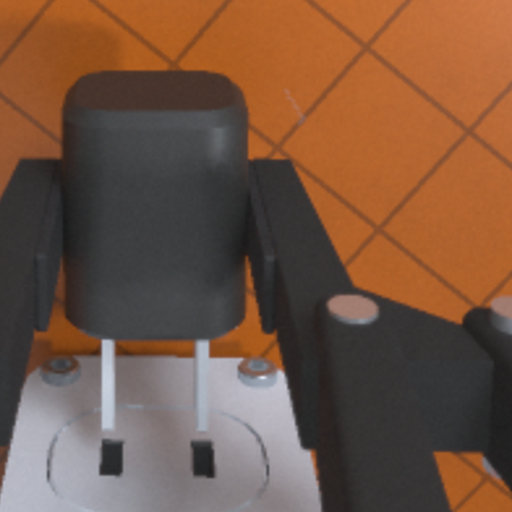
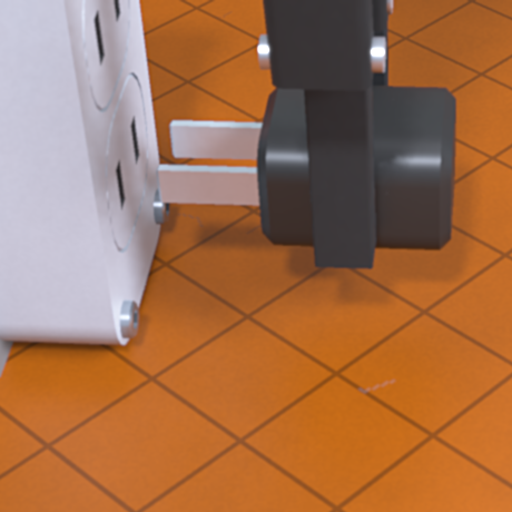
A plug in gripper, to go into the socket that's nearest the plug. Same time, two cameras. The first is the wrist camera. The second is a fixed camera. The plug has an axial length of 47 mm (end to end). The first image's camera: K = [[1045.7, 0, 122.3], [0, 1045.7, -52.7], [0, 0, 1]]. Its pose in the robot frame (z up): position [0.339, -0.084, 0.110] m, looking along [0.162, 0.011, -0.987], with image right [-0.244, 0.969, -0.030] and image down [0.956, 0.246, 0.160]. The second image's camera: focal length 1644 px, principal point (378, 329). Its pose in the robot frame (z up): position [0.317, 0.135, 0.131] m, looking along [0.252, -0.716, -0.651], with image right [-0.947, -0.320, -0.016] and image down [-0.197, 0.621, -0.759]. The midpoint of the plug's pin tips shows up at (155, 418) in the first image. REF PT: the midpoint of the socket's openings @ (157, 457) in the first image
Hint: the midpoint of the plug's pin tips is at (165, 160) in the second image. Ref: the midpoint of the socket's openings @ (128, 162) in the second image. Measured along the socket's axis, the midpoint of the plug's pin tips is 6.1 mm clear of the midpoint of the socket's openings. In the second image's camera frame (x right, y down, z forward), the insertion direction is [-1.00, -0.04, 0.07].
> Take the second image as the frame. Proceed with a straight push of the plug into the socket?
Yes. It's lined up and straight, so slide it straight in.
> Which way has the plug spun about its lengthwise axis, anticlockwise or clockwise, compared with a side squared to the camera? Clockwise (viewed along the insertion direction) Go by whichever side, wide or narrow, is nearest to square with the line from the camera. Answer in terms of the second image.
Anticlockwise
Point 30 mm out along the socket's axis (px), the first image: (157, 254)
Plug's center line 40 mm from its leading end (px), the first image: (154, 140)
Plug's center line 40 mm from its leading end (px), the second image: (410, 167)
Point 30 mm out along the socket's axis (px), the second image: (310, 167)
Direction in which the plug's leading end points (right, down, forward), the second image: [-1.00, -0.03, 0.07]
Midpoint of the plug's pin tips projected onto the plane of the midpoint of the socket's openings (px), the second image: (128, 159)
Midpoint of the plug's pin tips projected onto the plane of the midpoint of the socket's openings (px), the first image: (155, 459)
